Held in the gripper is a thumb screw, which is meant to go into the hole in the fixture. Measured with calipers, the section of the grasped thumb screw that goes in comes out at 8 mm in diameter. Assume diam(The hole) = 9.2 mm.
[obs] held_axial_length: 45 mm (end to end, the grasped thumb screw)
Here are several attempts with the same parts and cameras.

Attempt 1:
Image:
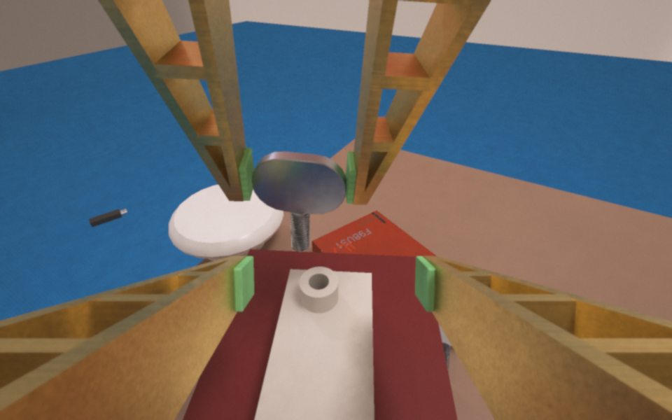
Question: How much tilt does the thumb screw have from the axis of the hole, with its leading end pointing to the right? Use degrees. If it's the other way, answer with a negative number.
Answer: -3.6
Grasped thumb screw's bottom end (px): [300, 245]
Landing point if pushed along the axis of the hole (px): [303, 269]
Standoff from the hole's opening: 15.4 mm

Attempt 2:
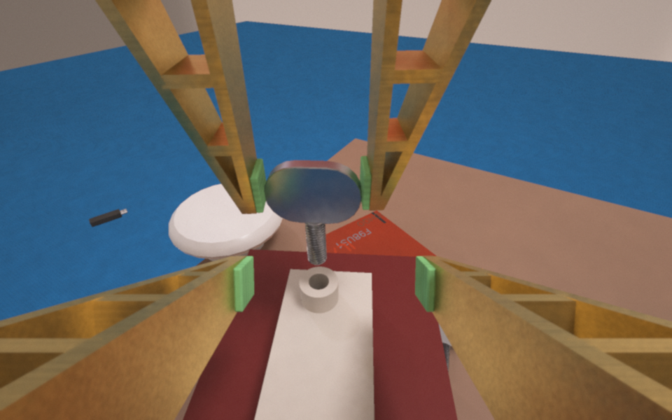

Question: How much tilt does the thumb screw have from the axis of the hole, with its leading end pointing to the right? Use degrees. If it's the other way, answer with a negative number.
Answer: 0.0
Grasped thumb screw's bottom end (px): [317, 258]
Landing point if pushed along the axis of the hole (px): [318, 281]
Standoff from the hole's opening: 14.6 mm

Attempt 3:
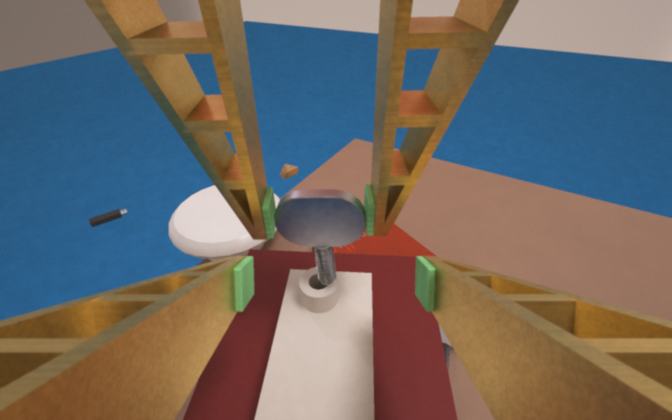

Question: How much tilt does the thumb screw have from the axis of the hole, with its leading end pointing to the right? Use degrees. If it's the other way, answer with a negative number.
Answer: 3.2
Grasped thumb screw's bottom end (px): [327, 278]
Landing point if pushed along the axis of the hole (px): [327, 282]
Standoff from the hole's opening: 2.9 mm

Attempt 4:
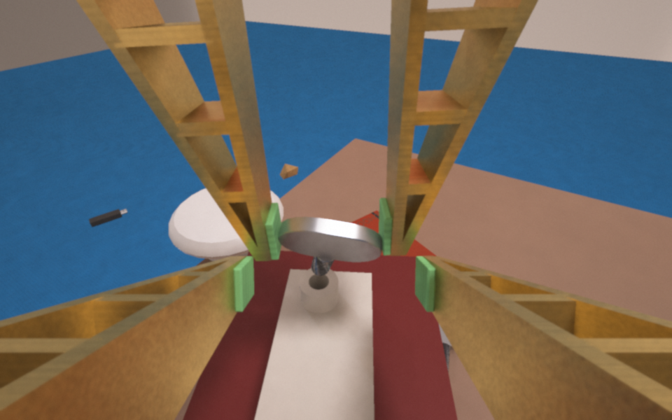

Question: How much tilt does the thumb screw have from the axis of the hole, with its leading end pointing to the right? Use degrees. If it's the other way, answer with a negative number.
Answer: -6.5
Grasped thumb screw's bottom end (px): [320, 267]
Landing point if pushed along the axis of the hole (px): [321, 283]
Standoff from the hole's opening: 10.3 mm

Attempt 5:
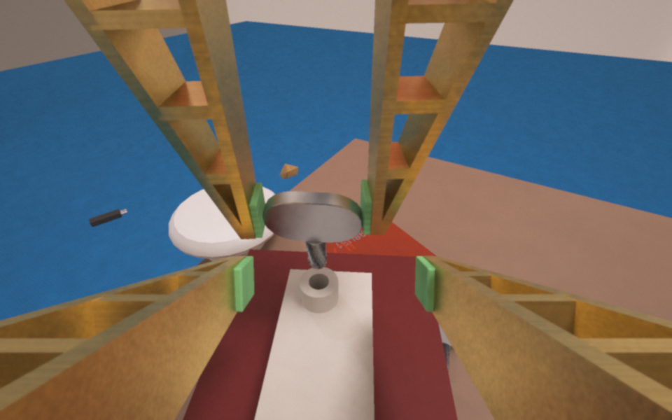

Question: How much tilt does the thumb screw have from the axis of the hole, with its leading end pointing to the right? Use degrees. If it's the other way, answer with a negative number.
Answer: 1.3
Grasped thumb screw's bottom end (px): [317, 261]
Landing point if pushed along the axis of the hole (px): [318, 277]
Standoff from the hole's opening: 10.5 mm

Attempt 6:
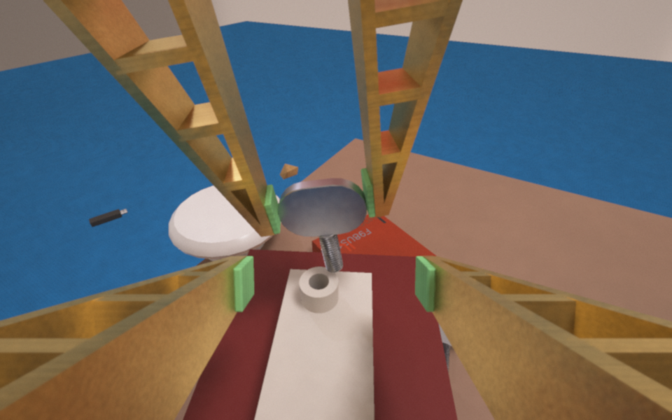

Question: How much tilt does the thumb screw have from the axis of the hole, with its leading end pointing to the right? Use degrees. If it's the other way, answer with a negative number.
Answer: 7.5
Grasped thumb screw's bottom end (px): [334, 266]
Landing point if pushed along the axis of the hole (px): [334, 272]
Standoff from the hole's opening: 4.0 mm

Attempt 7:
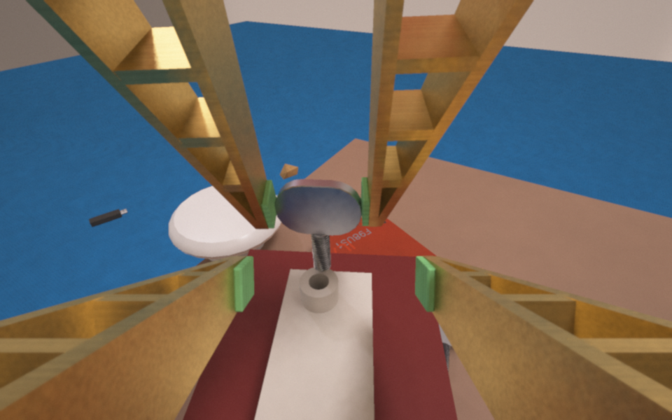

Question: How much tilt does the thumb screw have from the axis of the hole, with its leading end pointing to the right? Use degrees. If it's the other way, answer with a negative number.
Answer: 0.7
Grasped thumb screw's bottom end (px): [322, 265]
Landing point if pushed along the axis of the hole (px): [322, 269]
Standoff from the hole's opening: 2.3 mm

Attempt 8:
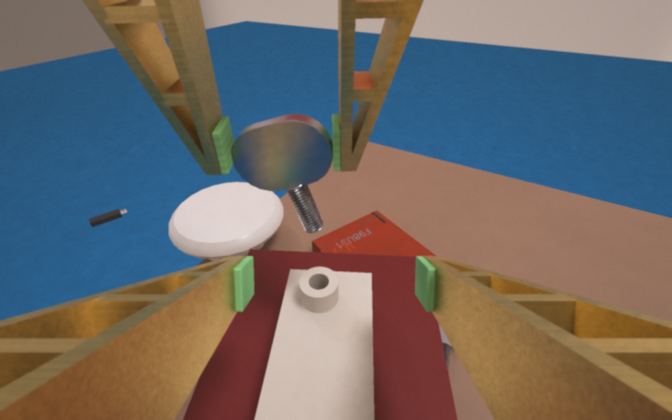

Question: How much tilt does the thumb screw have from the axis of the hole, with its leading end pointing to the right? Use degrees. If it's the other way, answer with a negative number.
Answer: 16.0
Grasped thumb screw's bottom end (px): [314, 226]
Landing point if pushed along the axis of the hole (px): [317, 277]
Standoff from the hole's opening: 30.1 mm
